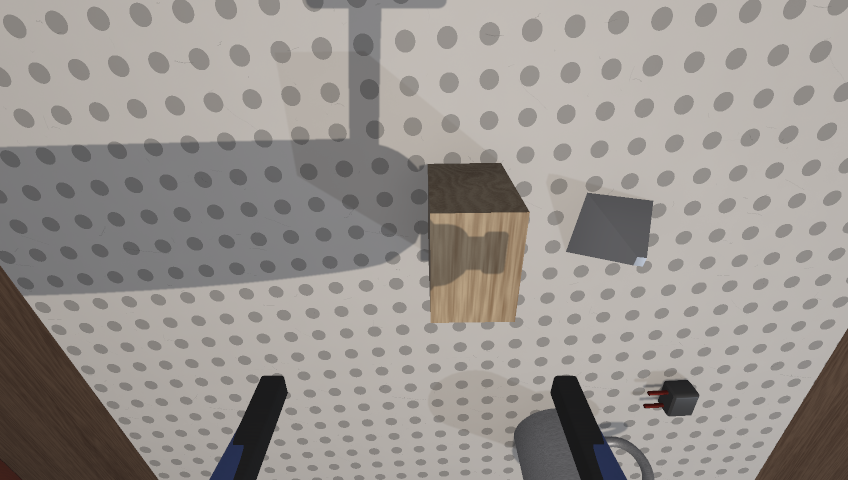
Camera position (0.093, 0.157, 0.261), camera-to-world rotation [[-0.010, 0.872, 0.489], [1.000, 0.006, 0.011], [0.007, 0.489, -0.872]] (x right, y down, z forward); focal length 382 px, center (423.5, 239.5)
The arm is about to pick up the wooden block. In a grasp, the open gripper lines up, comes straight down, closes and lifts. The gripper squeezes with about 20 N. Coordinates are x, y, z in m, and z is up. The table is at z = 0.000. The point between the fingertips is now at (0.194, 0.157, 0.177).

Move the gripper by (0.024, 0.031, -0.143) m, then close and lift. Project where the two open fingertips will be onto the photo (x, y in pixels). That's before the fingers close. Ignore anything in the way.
(403, 235) and (528, 235)

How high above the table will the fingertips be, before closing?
0.034 m

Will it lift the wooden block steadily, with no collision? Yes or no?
Yes

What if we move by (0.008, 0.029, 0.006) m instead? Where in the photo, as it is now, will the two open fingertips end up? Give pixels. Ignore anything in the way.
(375, 418) and (642, 418)
